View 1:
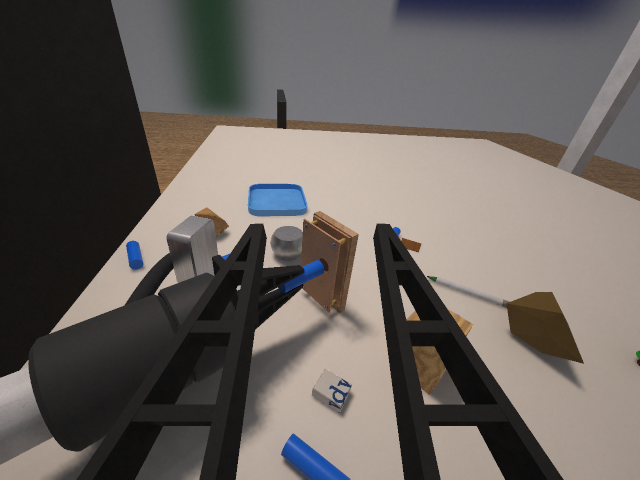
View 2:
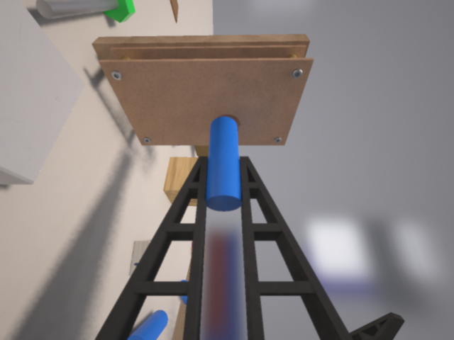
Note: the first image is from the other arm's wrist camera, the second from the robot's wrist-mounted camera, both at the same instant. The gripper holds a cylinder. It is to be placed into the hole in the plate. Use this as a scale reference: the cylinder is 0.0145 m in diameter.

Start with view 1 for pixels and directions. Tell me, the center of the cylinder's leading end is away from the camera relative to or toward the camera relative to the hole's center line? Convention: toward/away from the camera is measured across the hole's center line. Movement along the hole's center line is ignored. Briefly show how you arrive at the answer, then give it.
View 1: tip at [319, 267], hole at [323, 265]
View 2: tip at [223, 127], hole at [227, 125]
Let g be the gap along the axis, d the offset away from view 1's camera, and s the offset downward in view 1
s ≈ -0.1 mm
In view 1 it looks 4.5 mm out along the axis: 0.83 g + 0.56 d = 4.5
In view 2 it looks 1.2 mm out along the axis: 0.65 g - 0.5 d + 0.58 s = 1.2
Solving: g = 3.8 mm, d = 2.4 mm
Final answer: Away
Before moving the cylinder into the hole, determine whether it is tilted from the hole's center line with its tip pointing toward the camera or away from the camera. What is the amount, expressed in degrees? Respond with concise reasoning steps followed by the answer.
Tip at [319, 267]
30 mm back along its center line: [294, 279]
If it were straight, that would be at [294, 279]
The difference has a component of 0.2 px toward the camera
At about 0.51 px/mm, that's 0.2 / 0.51 = 0.4 mm
Its tail end leans asin(0.4 / 30) = 1° that way, so its tip points away from the camera
Final answer: 1° away
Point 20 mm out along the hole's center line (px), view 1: [307, 273]
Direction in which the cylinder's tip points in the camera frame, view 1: [0.75, -0.30, 0.59]
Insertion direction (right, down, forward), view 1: [0.75, -0.31, 0.58]
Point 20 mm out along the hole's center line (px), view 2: [226, 151]
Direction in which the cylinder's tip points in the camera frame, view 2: [0.00, -0.80, 0.60]
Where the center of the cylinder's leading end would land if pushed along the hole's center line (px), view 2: [223, 122]
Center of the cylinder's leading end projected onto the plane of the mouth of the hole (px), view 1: [322, 265]
